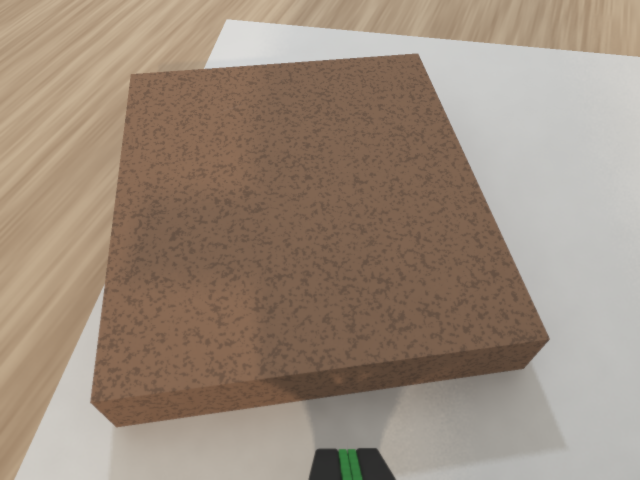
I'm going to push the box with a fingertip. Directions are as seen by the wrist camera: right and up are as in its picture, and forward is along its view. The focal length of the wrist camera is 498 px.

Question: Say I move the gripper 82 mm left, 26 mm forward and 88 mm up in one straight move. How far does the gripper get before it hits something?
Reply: About 24 mm

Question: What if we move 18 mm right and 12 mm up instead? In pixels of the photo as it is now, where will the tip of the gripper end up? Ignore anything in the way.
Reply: (417, 429)

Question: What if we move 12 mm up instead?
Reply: (346, 429)

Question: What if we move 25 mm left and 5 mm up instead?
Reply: (249, 455)

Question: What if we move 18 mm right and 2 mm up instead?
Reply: (417, 467)

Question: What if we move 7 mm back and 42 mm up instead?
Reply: (348, 315)
